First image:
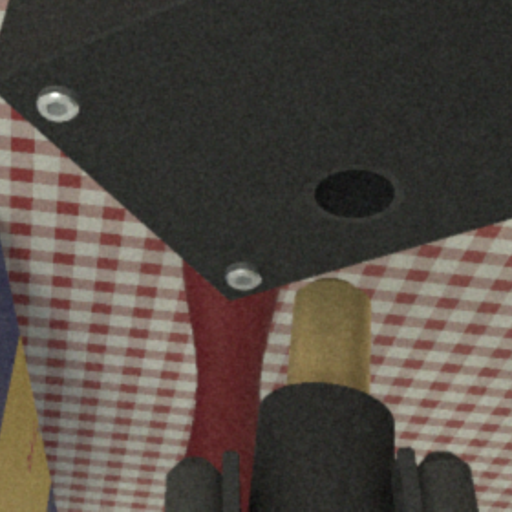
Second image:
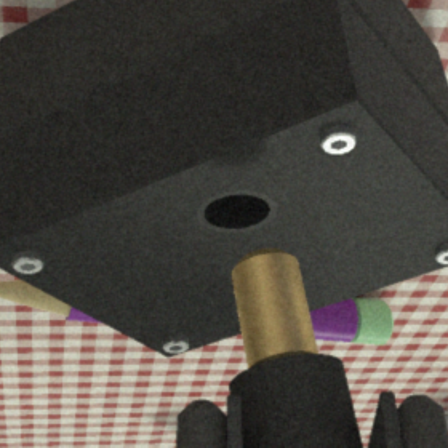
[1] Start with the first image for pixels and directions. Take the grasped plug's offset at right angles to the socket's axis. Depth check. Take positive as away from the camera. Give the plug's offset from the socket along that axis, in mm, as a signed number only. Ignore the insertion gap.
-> +4.6
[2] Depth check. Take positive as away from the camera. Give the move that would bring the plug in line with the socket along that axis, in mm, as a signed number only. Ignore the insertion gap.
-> -4.6
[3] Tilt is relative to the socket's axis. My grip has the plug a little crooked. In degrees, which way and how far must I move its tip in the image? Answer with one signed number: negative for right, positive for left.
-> 5°
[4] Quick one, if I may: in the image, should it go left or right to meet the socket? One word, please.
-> right
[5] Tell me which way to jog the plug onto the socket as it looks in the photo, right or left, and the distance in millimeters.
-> Right, 3.0 millimeters
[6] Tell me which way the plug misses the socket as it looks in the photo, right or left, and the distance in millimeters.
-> Left, 3.0 millimeters
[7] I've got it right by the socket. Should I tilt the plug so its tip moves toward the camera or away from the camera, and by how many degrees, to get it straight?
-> Tip toward the camera, 4°
